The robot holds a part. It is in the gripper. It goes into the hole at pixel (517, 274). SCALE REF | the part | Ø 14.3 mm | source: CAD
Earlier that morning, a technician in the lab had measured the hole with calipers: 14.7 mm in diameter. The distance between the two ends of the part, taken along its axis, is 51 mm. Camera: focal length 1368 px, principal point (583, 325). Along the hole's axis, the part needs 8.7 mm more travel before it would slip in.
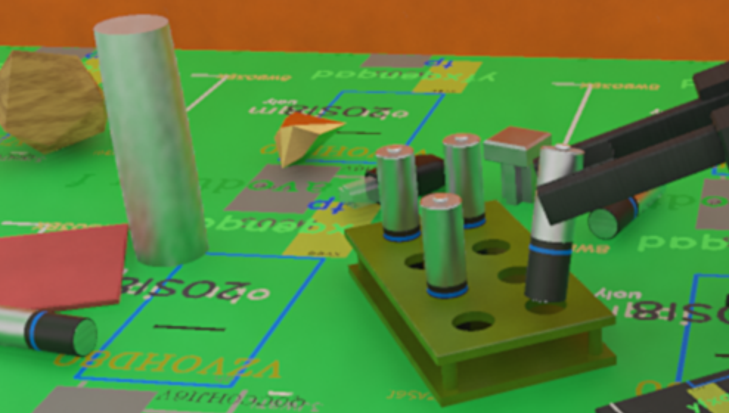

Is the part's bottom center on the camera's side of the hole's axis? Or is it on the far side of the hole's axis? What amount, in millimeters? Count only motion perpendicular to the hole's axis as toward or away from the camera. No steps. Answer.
36.2 mm to the camera's side
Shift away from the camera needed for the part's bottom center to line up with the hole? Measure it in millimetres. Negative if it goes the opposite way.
36.2
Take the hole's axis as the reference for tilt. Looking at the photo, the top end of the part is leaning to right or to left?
right
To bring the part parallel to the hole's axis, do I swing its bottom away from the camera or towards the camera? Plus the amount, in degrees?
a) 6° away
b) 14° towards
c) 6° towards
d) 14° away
d
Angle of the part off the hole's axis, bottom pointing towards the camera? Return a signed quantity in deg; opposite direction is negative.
14
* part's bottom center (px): (545, 297)
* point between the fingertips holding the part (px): (540, 192)
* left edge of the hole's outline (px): (497, 275)
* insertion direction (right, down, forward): [0.02, 0.88, 0.47]
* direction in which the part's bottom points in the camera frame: [-0.12, 0.96, 0.24]
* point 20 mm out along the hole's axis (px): (514, 223)
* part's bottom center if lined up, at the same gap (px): (516, 253)
